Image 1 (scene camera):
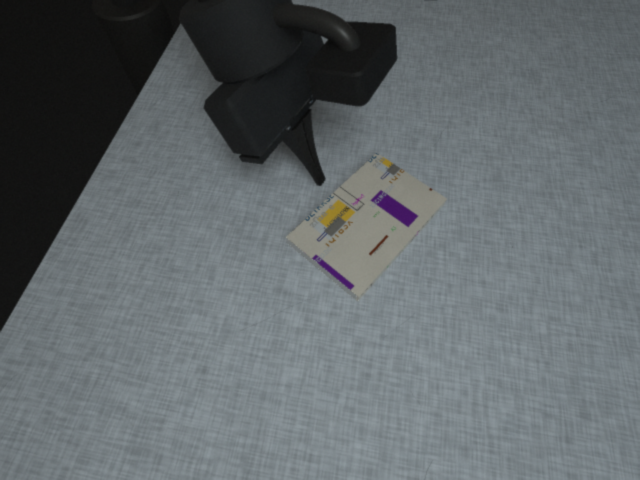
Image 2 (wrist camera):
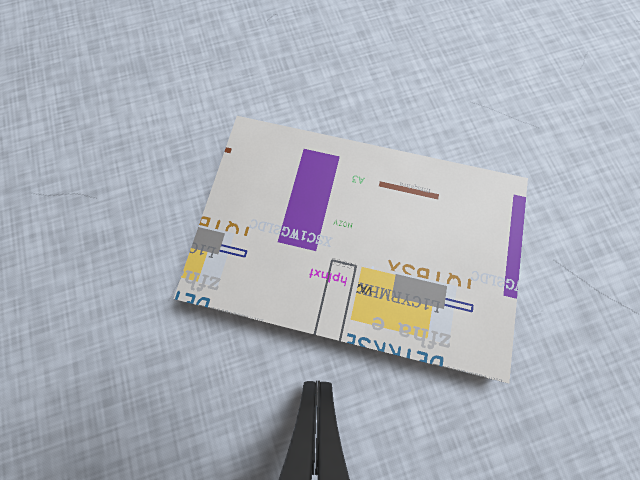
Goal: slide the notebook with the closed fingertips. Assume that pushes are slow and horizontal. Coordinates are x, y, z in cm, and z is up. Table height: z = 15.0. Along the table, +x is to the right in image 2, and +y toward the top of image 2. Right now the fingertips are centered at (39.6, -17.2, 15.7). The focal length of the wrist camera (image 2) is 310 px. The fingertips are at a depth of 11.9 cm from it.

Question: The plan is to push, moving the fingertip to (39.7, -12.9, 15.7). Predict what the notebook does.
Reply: It slides, and turns clockwise by about 10° (seen from above).

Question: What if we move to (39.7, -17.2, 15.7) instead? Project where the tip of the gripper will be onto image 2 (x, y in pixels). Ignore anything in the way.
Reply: (319, 386)

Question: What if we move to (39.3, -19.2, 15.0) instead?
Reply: (308, 435)

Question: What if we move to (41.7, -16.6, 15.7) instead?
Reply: (369, 368)

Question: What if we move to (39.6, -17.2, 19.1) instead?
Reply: (316, 413)

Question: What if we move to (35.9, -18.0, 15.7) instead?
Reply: (218, 409)

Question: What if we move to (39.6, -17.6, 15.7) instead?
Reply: (317, 397)

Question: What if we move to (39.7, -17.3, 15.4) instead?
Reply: (318, 385)
